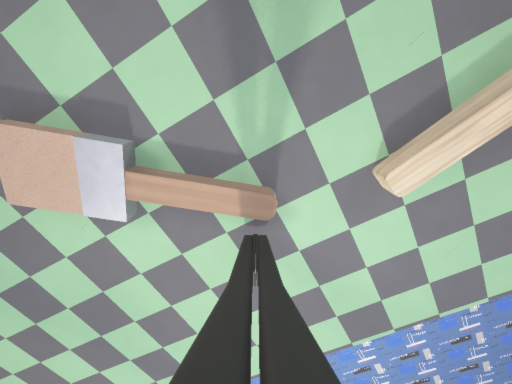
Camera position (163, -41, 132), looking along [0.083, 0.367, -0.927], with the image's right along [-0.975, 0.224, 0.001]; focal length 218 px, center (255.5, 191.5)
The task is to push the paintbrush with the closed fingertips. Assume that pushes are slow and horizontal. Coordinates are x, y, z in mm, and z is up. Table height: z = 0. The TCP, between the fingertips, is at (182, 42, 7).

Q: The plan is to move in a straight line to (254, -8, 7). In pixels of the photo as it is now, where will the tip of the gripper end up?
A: (124, 195)

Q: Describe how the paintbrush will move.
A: It slides along with almost no turn.
